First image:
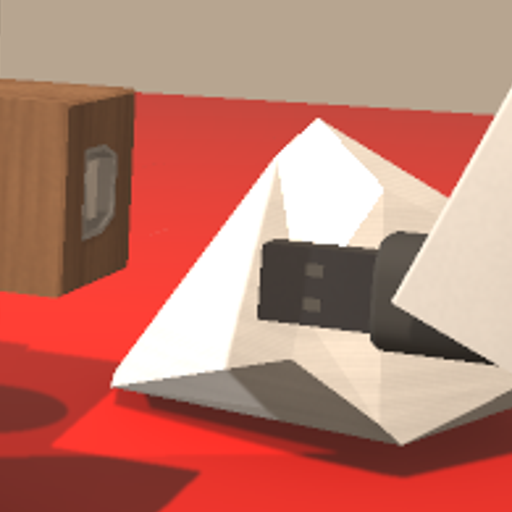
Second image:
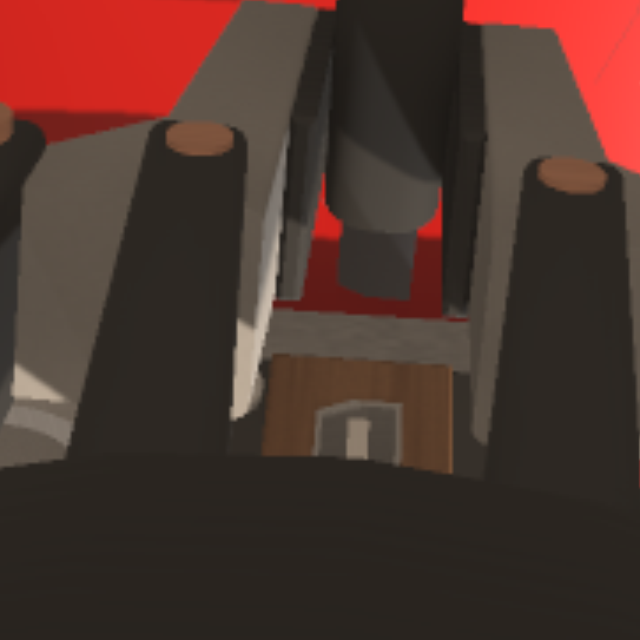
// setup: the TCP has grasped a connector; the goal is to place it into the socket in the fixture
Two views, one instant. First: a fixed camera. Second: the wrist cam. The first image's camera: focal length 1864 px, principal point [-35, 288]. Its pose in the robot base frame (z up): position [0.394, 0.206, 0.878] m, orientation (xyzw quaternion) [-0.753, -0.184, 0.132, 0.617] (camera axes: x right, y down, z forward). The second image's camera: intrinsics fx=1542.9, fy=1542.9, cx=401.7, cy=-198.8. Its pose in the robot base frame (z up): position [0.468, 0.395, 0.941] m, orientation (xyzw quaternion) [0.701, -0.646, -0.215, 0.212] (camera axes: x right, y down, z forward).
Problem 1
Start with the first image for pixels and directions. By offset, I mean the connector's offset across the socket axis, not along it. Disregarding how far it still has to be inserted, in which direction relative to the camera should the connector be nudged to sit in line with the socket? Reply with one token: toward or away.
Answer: toward

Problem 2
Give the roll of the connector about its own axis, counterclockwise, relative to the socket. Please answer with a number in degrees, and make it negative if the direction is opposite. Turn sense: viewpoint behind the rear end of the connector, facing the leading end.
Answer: -2

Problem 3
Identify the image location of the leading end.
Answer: [269, 276]

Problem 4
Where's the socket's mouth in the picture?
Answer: [99, 190]

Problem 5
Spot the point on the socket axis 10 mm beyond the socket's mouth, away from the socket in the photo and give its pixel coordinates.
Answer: [187, 198]

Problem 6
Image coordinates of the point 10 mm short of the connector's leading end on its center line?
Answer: [364, 287]

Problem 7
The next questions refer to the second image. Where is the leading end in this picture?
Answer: [375, 265]

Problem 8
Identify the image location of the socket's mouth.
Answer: [357, 442]

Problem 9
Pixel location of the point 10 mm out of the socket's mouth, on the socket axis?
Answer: [363, 385]

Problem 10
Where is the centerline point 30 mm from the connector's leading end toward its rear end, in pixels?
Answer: [395, 51]

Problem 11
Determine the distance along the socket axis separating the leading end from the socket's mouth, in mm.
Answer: 19.5 mm

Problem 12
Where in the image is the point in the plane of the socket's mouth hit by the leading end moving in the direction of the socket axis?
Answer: [364, 381]

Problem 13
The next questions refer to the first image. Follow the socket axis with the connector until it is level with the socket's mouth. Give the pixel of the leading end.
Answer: [95, 256]

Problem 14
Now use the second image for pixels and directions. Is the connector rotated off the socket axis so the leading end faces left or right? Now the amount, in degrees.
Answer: 0°
